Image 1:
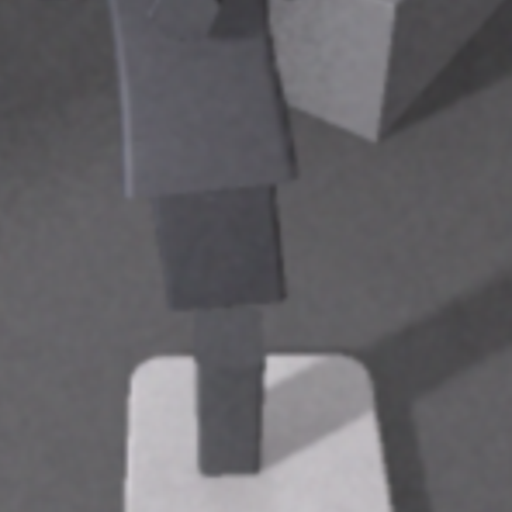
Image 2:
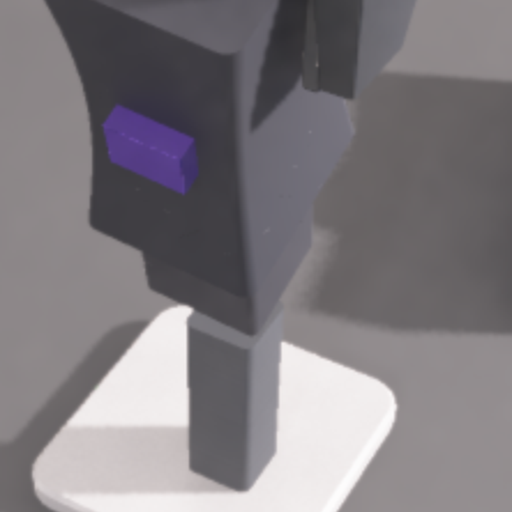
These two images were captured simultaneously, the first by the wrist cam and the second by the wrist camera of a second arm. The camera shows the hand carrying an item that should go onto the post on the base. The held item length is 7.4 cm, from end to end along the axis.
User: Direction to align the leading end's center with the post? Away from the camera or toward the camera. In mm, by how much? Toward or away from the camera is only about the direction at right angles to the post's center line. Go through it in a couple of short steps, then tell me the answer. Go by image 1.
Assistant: Image 1: leading end at (226, 275), post at (229, 336)
Image 2: leading end at (230, 264), post at (235, 313)
Let g be the gap along the axis, d the offset away from image 1's camera, and s the offset to the right in image 1
s ≈ -0.6 mm
In image 1 it looks 9.8 mm out along the axis: 0.6 g + 0.8 d = 9.8
In image 2 it looks 7.2 mm out along the axis: 0.7 g - 0.61 d + 0.36 s = 7.2
Solving: g = 12.9 mm, d = 2.6 mm
=> Toward, 2.6 mm
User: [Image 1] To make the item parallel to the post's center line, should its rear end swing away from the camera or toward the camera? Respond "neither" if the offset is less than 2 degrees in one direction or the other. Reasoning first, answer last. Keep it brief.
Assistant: Leading end at (226, 275)
30 mm back along its center line: (204, 107)
If it were straight, that would be at (226, 138)
The difference has a component of 37.8 px away from the camera
At about 4.51 px/mm, that's 37.8 / 4.51 = 8.4 mm
Its rear end leans asin(8.4 / 30) = 16° that way, so its leading end points toward the camera
=> Toward
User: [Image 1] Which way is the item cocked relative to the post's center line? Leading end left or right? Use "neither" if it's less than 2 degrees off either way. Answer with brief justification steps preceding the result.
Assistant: Leading end at (226, 275)
30 mm back along its center line: (204, 107)
If it were straight, that would be at (226, 138)
The difference has a component of 22.6 px left
At about 6.86 px/mm, that's 22.6 / 6.86 = 3.3 mm
Its rear end leans asin(3.3 / 30) = 6° that way, so its leading end points right
=> Right
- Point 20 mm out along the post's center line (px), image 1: (229, 258)
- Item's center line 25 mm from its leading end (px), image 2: (221, 170)
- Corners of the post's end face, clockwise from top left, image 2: (220, 276), (287, 303), (250, 351), (182, 323)
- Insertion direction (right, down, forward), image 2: [-0.01, 0.65, 0.76]
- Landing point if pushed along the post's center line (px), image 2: (229, 325)
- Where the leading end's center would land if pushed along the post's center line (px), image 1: (225, 324)
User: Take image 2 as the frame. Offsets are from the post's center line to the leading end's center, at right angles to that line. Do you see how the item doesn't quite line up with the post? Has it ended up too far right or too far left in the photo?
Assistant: It's ended up too far left.
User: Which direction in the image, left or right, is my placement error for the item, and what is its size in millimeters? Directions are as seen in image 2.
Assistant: Left, 0.9 mm
